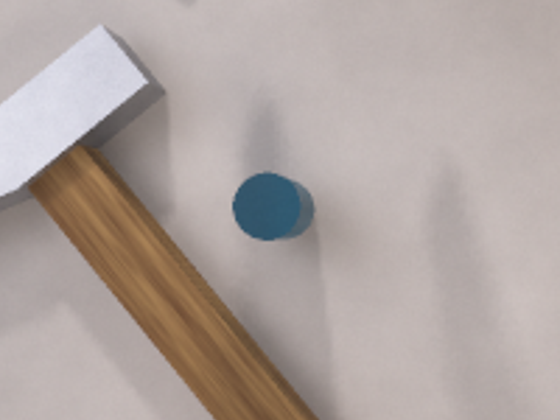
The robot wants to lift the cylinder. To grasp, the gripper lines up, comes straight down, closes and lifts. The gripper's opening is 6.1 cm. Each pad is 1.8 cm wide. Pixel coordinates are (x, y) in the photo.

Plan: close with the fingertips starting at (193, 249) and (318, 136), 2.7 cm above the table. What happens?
It's held firmly, and lifts cleanly.
